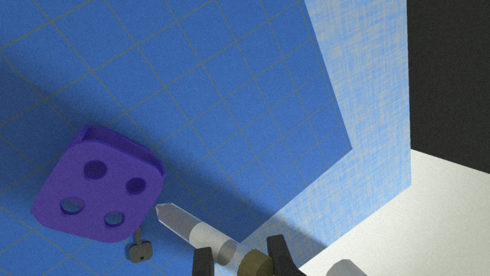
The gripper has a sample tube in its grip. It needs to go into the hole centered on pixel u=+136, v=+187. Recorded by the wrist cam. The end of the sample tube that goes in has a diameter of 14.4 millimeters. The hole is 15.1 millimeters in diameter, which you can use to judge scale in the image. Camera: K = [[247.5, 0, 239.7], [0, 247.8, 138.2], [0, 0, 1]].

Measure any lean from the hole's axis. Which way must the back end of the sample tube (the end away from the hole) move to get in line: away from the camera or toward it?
Away from the camera

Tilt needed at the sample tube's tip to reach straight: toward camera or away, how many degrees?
Toward, 3°

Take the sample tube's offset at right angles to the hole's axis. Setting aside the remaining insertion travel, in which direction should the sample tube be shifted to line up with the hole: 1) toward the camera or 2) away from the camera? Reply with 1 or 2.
1

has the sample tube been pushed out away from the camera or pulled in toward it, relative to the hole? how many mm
pushed out away from the camera, 3.6 mm

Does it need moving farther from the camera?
No.

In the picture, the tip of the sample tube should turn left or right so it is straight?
right

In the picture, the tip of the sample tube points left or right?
left

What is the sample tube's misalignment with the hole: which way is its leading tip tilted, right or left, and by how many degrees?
Left, 23 degrees

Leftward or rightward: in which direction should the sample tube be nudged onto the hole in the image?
Leftward
